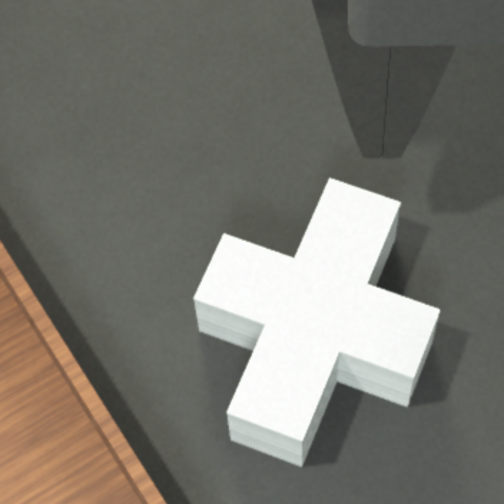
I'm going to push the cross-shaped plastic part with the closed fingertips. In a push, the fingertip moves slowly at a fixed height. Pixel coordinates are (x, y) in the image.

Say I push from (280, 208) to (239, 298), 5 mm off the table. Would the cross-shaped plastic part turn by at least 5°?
Yes.
